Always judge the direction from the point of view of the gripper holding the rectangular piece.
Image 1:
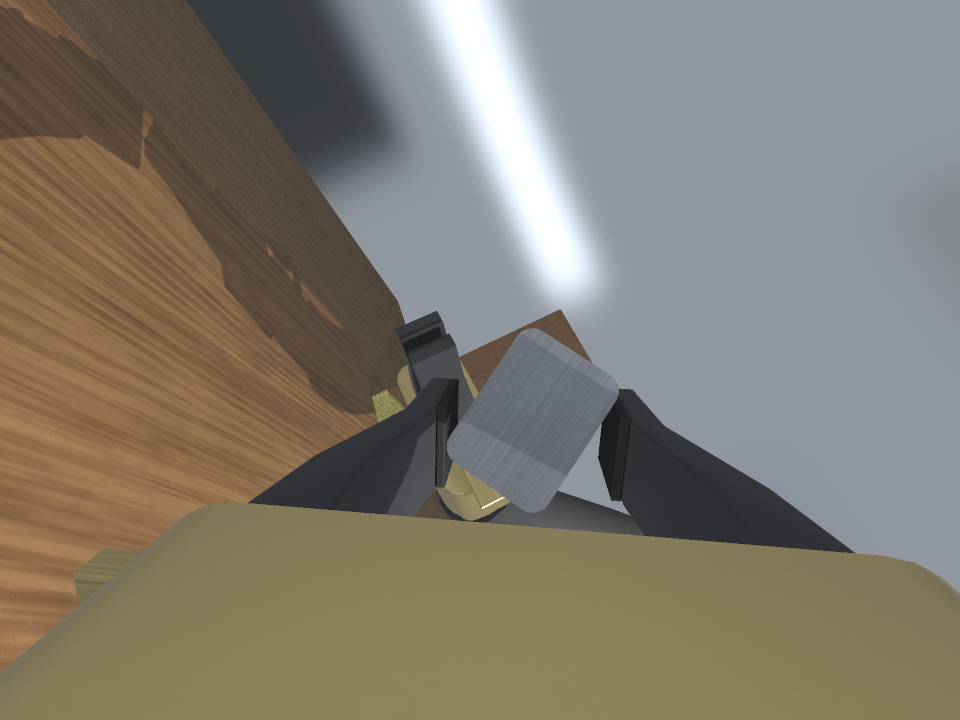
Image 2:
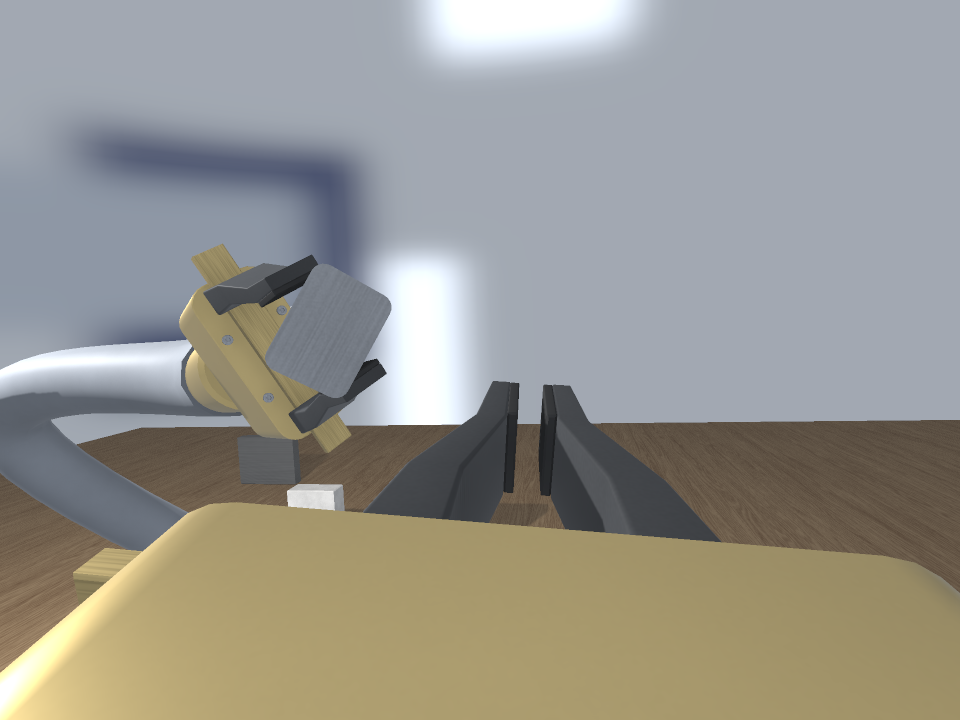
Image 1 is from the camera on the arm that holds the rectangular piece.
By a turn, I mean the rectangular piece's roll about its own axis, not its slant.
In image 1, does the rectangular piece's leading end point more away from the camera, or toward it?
Away

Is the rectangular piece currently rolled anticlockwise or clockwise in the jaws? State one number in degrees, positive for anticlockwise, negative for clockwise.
-30
